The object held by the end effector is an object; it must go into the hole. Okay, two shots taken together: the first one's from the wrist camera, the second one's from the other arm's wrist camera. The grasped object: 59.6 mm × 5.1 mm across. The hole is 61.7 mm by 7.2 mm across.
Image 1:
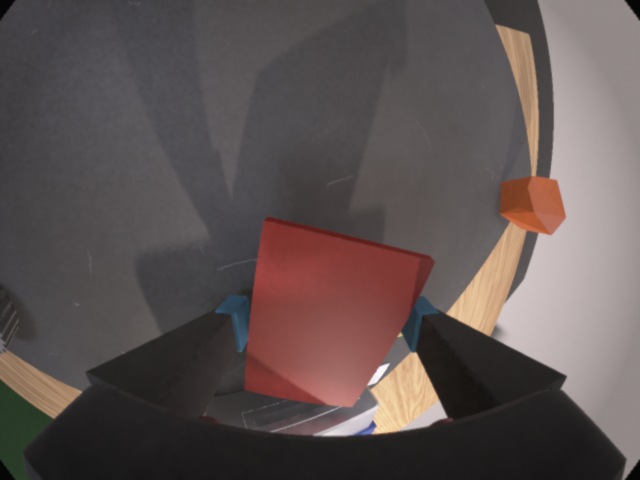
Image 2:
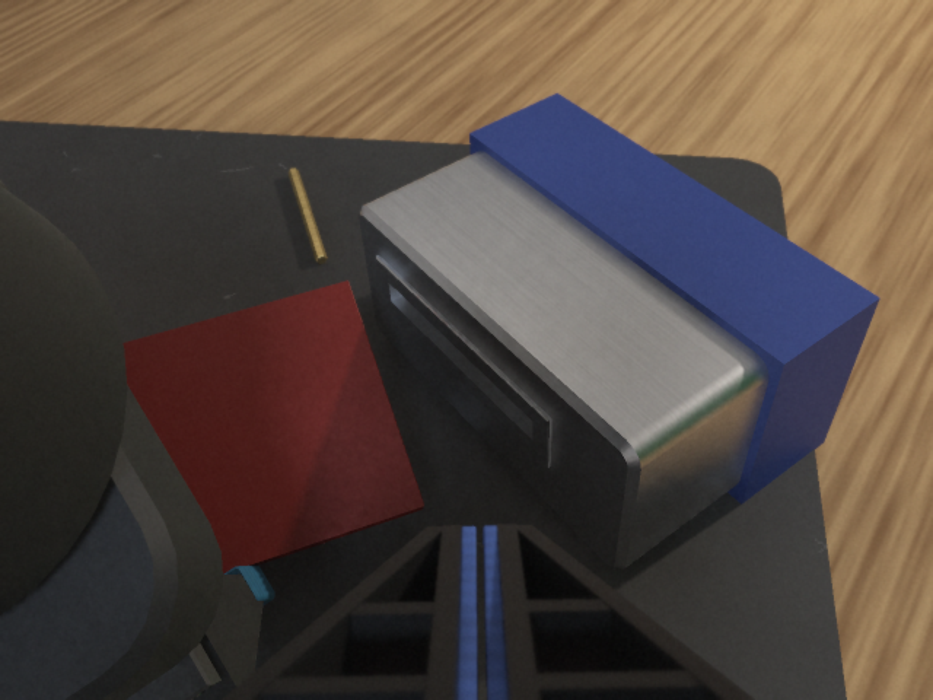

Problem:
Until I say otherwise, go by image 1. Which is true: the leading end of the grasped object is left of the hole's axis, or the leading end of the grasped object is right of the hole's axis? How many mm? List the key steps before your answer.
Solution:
Tip at x=299, y=397, hole at x=301, y=408
Gap along the axis ≈ 21.5 mm
Pushed straight in, it lands at x=302, y=410
Its miss has a component of 0.4 px right
Scale that way ≈ 1.62 px/mm
Offset = 0.4 / 1.62 = 0.2 mm
Answer: right, 0.2 mm

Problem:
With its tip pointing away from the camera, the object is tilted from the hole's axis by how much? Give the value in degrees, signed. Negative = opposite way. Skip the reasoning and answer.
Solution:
-3

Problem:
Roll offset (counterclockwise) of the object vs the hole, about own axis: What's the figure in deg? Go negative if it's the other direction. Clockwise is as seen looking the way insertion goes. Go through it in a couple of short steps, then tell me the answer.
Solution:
Across its tip, its midline runs from x=245, y=386 to x=351, y=403
Matched to the hole, that would run from x=245, y=406 to x=345, y=385
So it's rolled about 26° clockwise
Answer: -26

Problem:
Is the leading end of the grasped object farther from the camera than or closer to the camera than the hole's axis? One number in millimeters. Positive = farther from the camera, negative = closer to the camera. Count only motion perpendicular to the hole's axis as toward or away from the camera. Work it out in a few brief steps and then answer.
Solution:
Image 1: tip at x=299, y=397, hole at x=301, y=408
Image 2: tip at x=385, y=392, hole at x=456, y=356
Let g be the gap along the axis, d the offset away from image 1's camera, and s the offset to the right in image 1
s ≈ 0.3 mm
In image 1 it looks 6.4 mm out along the axis: 0.38 g + 0.92 d = 6.4
In image 2 it looks 19.4 mm out along the axis: 0.93 g + 0.33 d + 0.16 s = 19.4
Solving: g = 21.5 mm, d = -1.9 mm
Answer: -1.9

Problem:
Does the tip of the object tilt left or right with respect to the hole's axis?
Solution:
left

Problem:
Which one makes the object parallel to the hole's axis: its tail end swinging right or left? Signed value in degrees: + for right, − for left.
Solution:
-16
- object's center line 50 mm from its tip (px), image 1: x=322, y=337
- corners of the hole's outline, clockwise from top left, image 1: x=252, y=418, x=343, y=386, x=348, y=395, x=255, y=427
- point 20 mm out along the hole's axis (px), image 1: x=298, y=395
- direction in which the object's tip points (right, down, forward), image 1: [-0.24, 0.90, 0.35]
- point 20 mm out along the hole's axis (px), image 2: x=390, y=393
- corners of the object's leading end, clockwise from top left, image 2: x=348, y=280, x=424, y=505, x=423, y=509, x=348, y=288
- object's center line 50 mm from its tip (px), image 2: x=180, y=455
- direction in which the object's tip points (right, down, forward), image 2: [0.93, -0.28, 0.22]
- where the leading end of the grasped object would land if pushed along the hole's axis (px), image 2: x=455, y=351

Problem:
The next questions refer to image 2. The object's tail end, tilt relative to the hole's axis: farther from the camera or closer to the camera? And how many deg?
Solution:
farther, 10°
